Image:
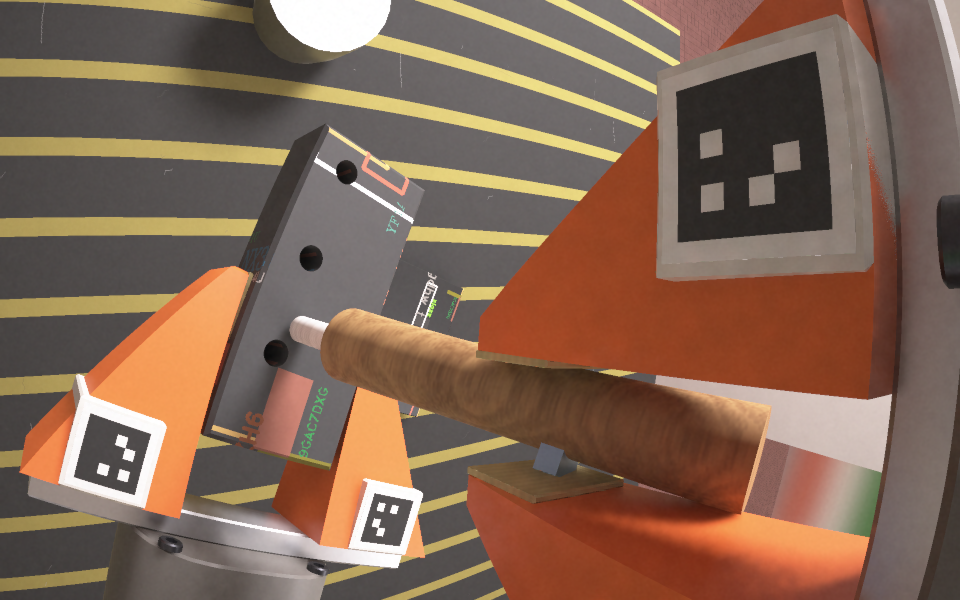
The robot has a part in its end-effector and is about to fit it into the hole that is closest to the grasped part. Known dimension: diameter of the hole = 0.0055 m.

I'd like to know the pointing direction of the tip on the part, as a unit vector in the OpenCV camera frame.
[-0.81, -0.16, 0.57]
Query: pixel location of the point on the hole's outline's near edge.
(263, 351)
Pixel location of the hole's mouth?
(276, 353)
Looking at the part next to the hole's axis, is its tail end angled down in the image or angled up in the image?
down
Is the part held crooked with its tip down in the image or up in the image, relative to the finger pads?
up
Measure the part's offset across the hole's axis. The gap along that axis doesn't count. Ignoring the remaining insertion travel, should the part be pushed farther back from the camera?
No.
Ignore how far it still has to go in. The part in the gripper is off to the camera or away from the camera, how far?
Away from the camera, 3.8 mm.
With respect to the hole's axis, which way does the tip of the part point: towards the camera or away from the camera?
towards
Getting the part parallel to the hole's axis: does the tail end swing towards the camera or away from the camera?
towards
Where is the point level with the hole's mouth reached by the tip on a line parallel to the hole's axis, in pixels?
(297, 328)
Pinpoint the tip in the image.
(299, 328)
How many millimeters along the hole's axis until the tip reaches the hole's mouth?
1.2 mm
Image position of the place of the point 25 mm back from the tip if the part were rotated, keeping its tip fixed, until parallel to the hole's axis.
(364, 336)
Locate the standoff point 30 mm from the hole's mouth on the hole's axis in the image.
(351, 371)
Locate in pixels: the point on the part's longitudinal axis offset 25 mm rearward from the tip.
(384, 356)
